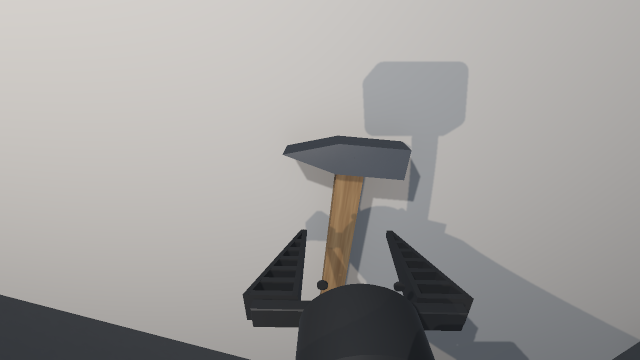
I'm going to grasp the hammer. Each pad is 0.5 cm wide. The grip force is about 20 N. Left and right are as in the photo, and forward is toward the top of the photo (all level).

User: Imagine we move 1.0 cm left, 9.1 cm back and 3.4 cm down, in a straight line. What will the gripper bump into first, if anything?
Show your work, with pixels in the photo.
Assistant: Path of the gripper's tip: (346, 232) to (329, 285)
Height above the table: 4.5 cm to 1.1 cm
Nothing is in the way.
Answer: Nothing

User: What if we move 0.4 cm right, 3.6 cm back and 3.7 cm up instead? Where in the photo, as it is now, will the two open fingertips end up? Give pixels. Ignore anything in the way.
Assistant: (310, 310) and (398, 312)

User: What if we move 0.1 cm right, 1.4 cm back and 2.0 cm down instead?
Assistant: (309, 231) and (379, 232)

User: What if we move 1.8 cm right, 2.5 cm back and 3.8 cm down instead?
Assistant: (330, 229) and (393, 230)
